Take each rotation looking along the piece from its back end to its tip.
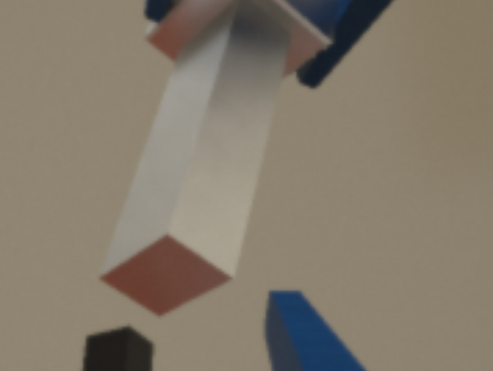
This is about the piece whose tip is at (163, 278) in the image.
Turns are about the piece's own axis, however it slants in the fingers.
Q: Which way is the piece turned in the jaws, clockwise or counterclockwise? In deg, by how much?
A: 15 deg counterclockwise
